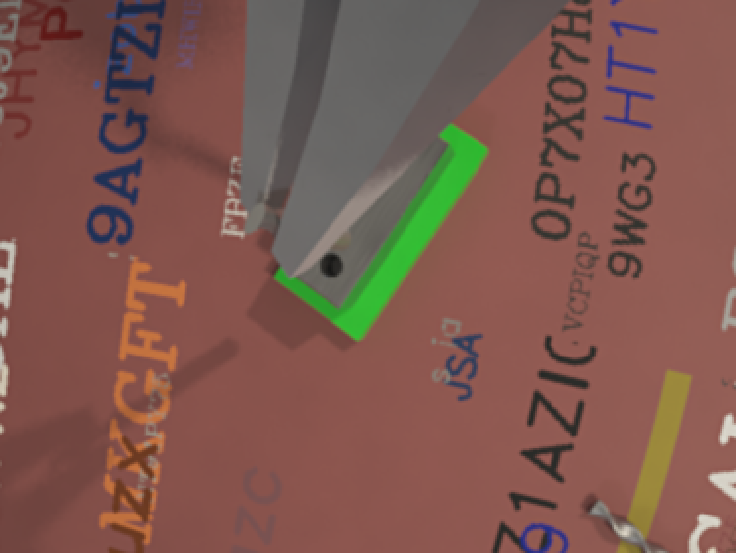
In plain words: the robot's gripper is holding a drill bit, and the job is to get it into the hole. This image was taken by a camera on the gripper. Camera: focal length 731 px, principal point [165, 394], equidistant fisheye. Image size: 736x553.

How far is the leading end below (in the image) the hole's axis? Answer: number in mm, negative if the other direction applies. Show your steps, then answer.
Leading end at [340, 238], hole at [331, 265]
Gap along the axis ≈ 31.2 mm
Pushed straight in, it lands at [364, 245]
Its miss has a component of 20.4 px toward the top of the picture
Scale that way ≈ 3.27 px/mm
Offset = 20.4 / 3.27 = 6.2 mm
So: -6.2
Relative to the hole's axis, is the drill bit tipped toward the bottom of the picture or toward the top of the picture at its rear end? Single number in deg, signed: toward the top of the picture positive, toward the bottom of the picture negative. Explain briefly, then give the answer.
Leading end at [340, 238]
50 mm back along its center line: [280, 224]
If it were straight, that would be at [279, 222]
The difference has a component of 1.7 px toward the bottom of the picture
At about 5.0 px/mm, that's 1.7 / 5.0 = 0.3 mm
Its rear end leans asin(0.3 / 50) = 0° that way
So: 0
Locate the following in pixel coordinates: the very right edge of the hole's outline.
[343, 265]
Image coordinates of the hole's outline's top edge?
[331, 252]
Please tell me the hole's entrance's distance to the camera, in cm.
22.7 cm
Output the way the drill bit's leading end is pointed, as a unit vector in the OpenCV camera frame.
[0.46, -0.14, 0.88]
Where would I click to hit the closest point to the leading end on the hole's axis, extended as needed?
[301, 261]
